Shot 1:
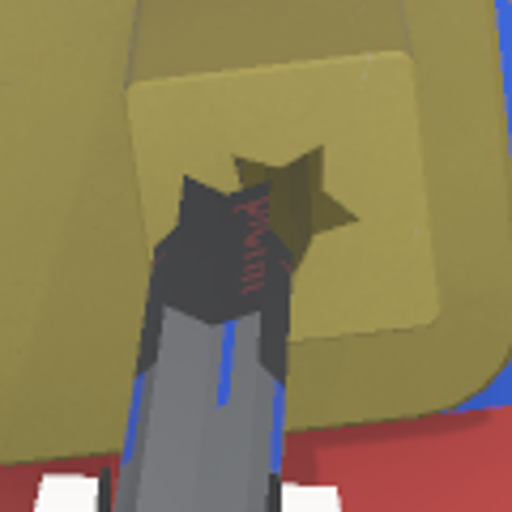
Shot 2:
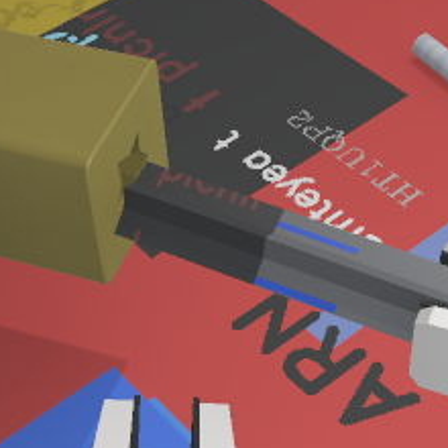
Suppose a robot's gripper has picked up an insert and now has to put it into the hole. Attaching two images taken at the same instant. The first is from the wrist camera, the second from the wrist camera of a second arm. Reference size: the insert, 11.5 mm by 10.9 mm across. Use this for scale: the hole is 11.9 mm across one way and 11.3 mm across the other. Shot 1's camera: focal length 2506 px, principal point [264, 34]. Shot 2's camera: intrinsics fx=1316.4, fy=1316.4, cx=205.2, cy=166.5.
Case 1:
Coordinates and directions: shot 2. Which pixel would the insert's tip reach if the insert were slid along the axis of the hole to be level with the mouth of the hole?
[118, 197]
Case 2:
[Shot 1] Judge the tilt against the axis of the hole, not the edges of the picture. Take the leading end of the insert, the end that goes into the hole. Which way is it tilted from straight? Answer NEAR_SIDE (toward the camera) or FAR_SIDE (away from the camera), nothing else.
NEAR_SIDE
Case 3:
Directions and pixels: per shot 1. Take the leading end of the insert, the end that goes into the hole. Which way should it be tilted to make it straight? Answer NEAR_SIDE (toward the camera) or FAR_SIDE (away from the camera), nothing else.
FAR_SIDE
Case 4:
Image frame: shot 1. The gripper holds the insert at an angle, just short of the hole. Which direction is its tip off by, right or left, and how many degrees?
Right, 2.5 degrees
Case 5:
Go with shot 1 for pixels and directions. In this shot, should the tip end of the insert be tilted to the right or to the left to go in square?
It should be tilted to the left.
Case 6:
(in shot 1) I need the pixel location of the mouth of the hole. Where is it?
[284, 208]
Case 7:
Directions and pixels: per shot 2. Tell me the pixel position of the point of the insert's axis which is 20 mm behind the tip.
[263, 248]
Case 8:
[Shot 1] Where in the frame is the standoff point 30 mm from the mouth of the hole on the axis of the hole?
[291, 364]
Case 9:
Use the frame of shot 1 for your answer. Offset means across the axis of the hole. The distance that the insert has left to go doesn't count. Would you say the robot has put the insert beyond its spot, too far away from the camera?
Yes
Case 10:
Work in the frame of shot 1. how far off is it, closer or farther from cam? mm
farther, 0.9 mm
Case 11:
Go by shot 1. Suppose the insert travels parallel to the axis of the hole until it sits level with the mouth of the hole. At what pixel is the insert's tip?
[225, 219]
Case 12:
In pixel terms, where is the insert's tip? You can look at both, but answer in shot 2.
[133, 201]
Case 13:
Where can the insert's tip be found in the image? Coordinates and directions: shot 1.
[225, 229]
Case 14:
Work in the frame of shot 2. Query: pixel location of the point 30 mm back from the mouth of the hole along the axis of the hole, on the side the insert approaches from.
[331, 217]
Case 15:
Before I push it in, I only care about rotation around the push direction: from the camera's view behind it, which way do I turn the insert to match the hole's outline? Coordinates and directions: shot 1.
Counterclockwise
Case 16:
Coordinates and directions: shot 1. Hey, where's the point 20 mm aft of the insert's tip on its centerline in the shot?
[211, 357]
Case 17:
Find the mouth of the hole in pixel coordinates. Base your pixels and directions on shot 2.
[132, 172]
